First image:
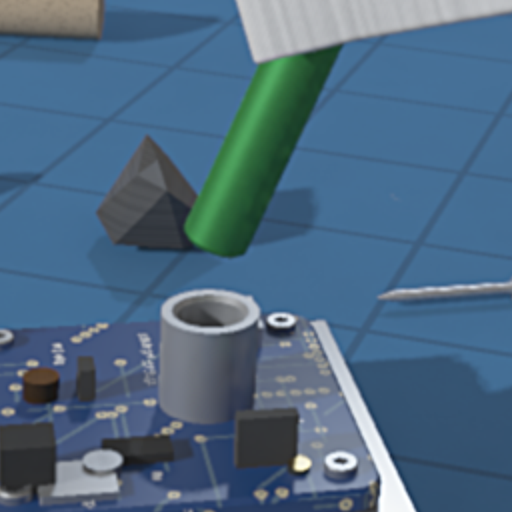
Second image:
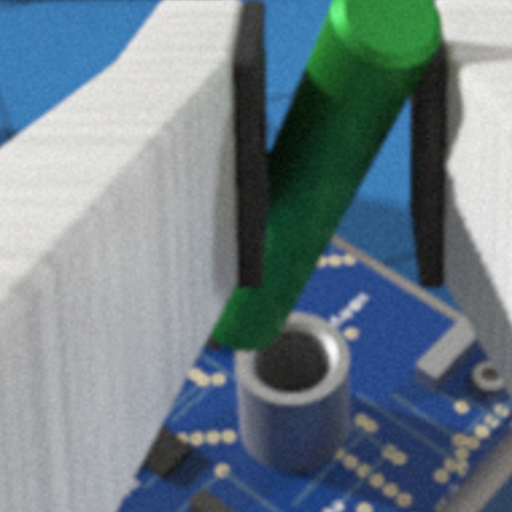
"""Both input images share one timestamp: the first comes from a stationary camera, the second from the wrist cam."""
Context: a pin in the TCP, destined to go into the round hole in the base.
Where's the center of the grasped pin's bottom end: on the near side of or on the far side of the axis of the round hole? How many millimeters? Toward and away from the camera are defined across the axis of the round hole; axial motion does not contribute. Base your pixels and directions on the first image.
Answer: near side, 6.8 mm
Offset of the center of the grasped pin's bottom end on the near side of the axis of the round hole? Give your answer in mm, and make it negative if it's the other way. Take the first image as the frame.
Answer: 6.8
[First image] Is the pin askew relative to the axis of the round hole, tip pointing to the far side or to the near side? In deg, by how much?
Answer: near side, 0.1°
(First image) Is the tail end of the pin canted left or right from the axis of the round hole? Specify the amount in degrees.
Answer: right, 20.9°
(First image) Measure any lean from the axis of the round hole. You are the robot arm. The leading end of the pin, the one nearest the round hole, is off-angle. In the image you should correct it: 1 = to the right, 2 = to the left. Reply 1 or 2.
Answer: 1
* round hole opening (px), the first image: (210, 311)
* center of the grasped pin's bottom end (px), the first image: (213, 243)
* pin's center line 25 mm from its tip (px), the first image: (288, 82)
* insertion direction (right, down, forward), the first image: [-0.08, 0.95, 0.29]
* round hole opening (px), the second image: (292, 357)
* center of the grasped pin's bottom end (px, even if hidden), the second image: (243, 316)
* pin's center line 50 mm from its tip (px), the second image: (350, 95)
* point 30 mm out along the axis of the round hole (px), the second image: (286, 184)
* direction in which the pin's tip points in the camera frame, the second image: [-0.22, 0.50, 0.84]
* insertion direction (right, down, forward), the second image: [0.01, 0.73, 0.68]
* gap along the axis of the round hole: 13.3 mm
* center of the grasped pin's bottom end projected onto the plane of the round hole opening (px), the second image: (247, 387)
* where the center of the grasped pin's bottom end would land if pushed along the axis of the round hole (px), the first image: (210, 332)
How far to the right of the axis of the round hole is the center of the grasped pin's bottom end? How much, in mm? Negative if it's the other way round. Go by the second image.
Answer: -5.4
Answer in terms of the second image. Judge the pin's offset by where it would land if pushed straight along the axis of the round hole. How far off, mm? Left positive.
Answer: 5.4 mm
